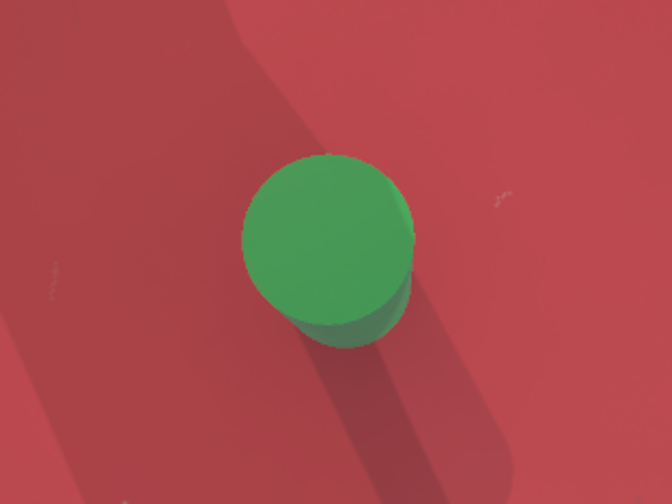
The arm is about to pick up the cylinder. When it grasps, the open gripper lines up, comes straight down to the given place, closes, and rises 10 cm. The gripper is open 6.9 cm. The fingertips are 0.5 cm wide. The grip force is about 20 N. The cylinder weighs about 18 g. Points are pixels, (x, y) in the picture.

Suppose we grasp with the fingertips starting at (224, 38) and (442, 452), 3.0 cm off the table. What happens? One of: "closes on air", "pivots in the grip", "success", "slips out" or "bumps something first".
success
